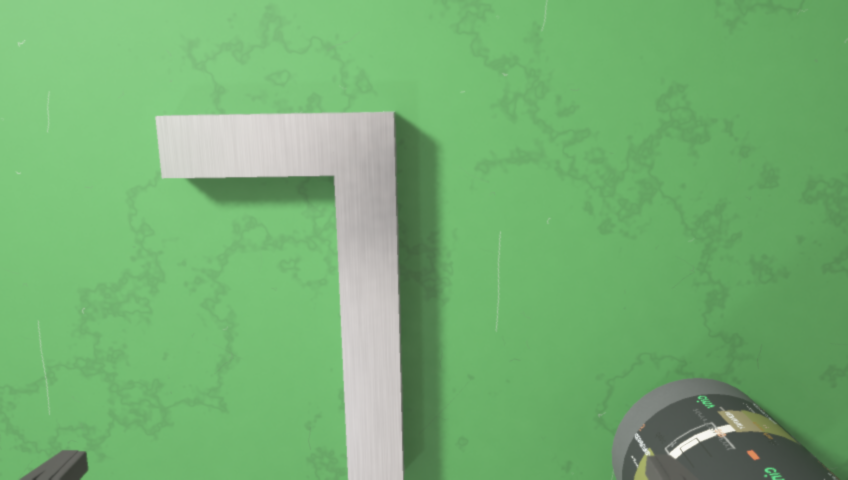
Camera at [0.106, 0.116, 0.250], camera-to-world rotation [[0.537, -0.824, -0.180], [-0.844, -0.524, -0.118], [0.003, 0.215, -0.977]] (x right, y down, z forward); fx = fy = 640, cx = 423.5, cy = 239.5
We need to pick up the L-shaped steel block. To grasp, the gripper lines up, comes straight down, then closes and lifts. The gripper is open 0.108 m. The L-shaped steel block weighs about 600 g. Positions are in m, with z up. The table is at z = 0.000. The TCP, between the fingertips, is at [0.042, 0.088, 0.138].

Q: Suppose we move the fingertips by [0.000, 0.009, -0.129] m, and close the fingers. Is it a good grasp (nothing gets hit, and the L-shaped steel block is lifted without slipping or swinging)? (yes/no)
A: yes

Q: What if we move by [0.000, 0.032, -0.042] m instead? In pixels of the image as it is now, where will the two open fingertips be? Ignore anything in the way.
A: [58, 306] and [486, 310]

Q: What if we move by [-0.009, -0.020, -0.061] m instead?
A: [242, 402] and [610, 405]

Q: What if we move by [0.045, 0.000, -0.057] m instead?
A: [271, 214] and [673, 218]
